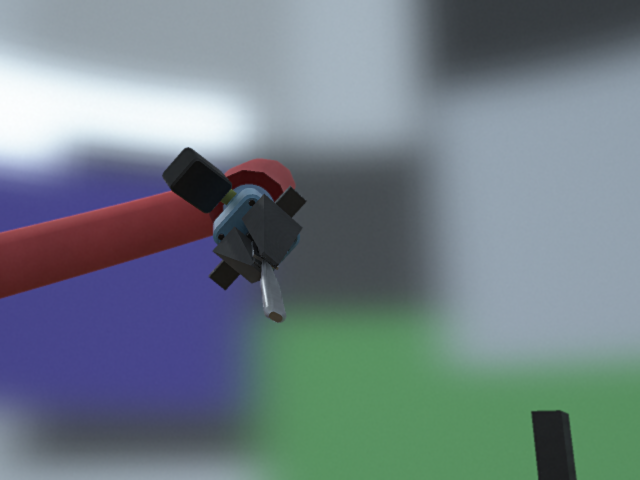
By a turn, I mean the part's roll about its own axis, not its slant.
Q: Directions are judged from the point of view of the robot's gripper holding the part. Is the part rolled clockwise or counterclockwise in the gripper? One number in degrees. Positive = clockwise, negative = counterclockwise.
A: 12
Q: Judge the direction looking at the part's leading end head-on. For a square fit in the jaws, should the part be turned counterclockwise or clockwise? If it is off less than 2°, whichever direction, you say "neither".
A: Clockwise
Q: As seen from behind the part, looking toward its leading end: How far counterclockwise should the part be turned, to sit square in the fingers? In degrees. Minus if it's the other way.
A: 12
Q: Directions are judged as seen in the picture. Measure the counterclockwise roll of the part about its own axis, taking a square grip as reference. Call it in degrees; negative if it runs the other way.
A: 12
